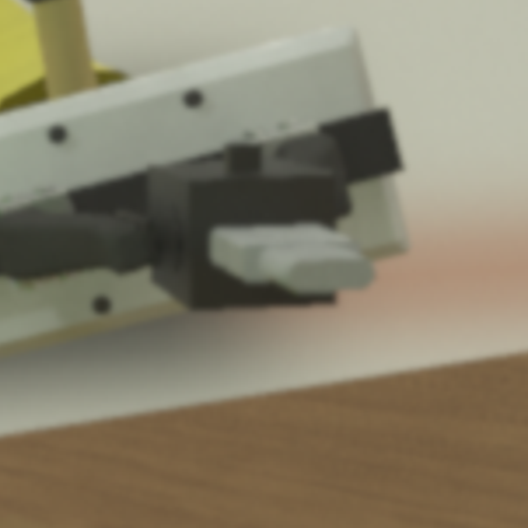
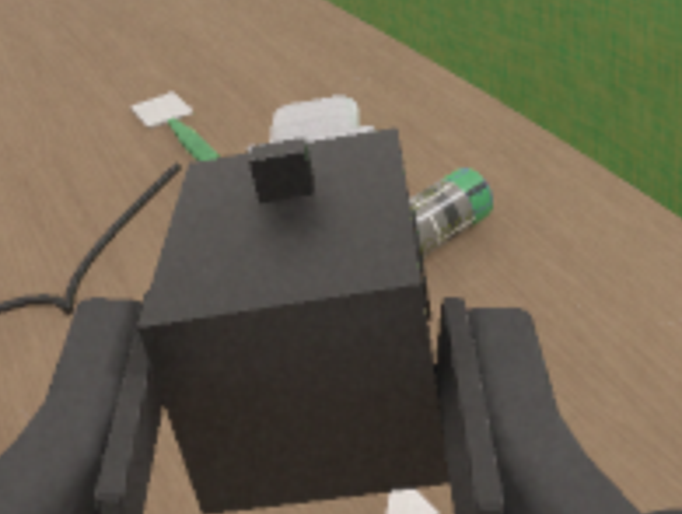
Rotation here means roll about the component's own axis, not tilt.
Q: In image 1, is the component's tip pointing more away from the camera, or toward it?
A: Toward
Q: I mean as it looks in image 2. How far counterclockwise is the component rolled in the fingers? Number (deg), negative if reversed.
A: 12
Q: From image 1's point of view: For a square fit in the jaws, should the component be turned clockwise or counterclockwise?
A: Counterclockwise
